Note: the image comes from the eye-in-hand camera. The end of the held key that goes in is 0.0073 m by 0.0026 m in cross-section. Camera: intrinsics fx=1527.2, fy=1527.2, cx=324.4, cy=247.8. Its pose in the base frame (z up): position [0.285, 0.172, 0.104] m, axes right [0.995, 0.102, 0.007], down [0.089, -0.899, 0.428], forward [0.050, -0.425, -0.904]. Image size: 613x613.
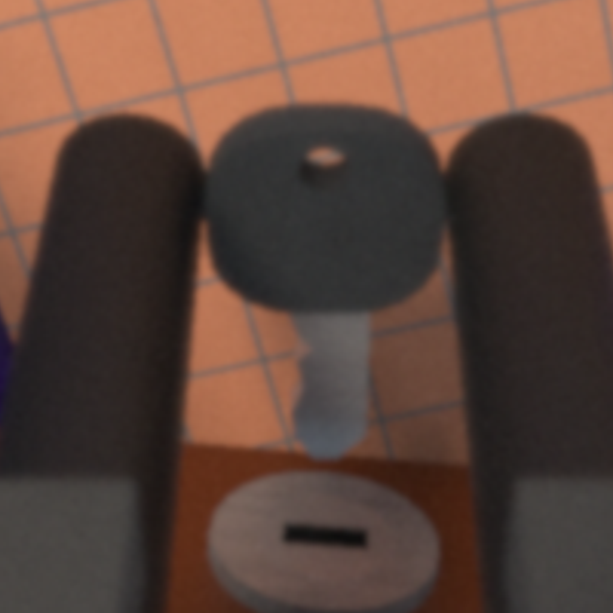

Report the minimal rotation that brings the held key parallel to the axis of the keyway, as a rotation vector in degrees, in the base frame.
[-16, 0, -6]
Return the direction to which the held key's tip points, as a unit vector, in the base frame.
[0.10, -0.96, -0.27]
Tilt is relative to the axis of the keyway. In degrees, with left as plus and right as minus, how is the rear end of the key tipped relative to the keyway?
+5°
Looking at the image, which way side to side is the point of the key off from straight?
Right
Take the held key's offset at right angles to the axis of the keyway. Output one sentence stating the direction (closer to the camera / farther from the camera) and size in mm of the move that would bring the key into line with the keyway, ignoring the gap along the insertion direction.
Move it 1 mm farther from the camera.
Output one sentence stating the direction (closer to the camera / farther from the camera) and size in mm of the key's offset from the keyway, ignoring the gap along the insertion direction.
The key is 1 mm closer to the camera.
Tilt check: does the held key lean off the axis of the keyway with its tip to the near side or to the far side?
Far side
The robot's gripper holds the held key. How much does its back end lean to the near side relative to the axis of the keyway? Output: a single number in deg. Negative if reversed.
16
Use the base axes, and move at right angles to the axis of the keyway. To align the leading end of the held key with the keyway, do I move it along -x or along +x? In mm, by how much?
+x, 1 mm
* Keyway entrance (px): (325, 536)
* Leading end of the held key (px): (324, 447)
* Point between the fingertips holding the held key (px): (324, 165)
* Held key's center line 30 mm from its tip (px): (324, 188)
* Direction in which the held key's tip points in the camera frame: [0.00, 0.75, 0.66]
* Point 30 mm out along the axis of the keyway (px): (361, 248)
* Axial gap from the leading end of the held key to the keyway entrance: 10 mm
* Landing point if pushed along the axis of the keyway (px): (313, 541)
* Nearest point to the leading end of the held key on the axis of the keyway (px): (336, 442)
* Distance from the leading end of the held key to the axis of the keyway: 1 mm
